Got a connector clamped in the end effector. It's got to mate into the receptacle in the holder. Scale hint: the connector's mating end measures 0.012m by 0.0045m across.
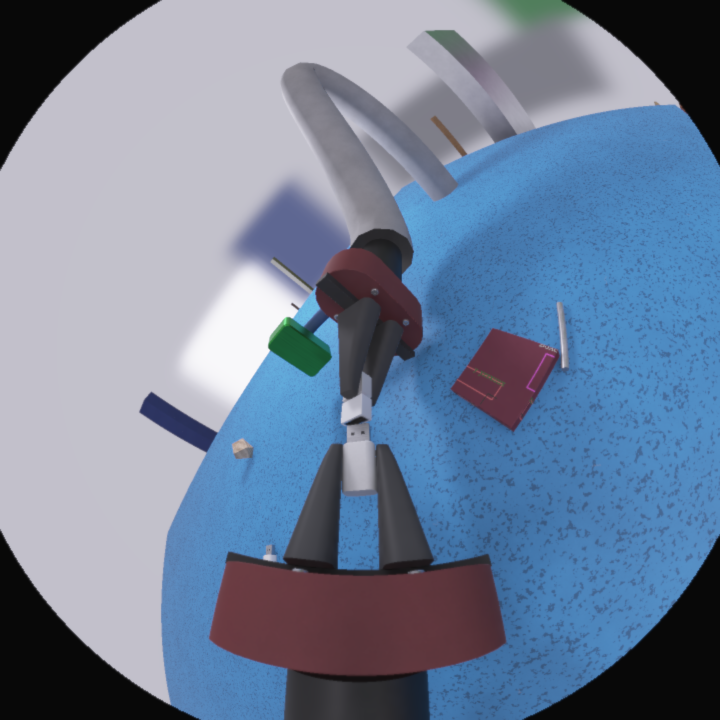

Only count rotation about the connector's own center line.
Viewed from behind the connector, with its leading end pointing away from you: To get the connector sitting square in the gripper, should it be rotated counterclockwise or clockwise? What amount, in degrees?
14° clockwise
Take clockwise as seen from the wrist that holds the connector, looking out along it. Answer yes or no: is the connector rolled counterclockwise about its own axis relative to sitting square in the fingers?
Yes
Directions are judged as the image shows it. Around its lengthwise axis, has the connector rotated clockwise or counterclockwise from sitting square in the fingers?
Counterclockwise
